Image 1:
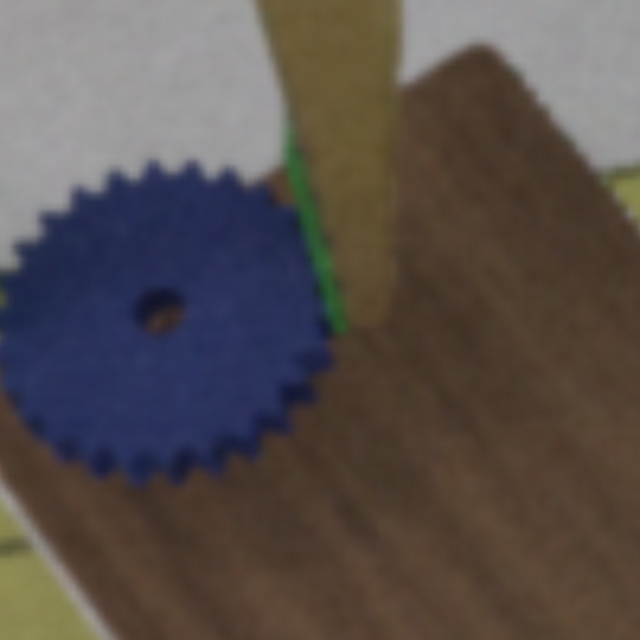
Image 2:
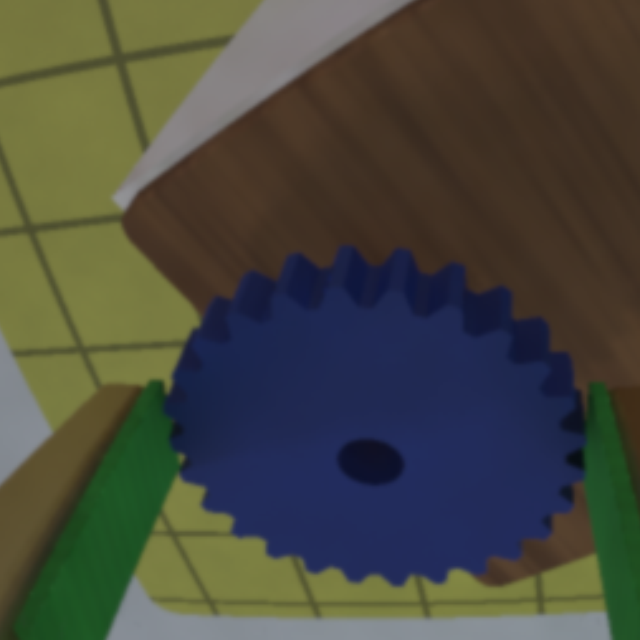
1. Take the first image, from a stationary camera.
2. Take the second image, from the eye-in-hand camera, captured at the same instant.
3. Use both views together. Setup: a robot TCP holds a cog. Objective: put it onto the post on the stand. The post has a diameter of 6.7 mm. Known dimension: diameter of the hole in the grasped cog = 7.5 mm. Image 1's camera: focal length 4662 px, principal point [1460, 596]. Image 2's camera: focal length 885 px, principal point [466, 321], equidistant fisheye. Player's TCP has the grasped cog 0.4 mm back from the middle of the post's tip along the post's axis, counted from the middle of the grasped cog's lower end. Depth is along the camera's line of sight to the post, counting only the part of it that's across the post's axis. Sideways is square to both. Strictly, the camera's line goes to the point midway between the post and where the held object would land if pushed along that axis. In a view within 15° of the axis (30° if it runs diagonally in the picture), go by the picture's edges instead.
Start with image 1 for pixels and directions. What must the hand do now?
It's lined up and straight, so slide it straight on.
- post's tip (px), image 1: [172, 333]
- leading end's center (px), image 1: [172, 333]
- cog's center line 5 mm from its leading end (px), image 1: [163, 317]
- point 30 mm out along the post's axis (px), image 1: [114, 234]
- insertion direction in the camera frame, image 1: [0.00, 0.39, 0.92]
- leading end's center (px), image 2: [378, 417]
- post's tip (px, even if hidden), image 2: [377, 413]
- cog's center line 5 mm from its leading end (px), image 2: [372, 448]
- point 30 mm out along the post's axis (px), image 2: [341, 634]
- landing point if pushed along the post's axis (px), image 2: [378, 414]
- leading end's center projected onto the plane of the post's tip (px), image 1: [173, 335]
